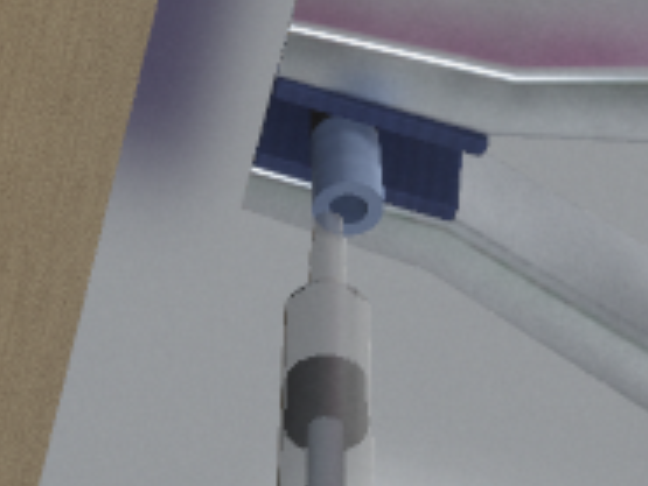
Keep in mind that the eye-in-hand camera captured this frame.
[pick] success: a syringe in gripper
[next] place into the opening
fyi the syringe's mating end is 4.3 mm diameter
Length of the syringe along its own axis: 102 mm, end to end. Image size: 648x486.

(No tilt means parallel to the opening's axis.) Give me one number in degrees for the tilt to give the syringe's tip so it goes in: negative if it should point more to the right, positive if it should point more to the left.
+2°
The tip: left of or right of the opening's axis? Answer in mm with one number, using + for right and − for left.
-2.3
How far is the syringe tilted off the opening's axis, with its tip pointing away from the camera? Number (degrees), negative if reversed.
+1
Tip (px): [328, 222]
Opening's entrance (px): [348, 209]
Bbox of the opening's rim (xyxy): [328, 194, 368, 224]
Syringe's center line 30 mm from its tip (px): [325, 431]
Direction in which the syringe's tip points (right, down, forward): [0.03, -0.77, 0.63]
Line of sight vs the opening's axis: 42°
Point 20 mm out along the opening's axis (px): [355, 341]
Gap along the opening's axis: 2.0 mm
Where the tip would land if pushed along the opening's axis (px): [327, 210]
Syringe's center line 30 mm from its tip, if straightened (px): [336, 434]
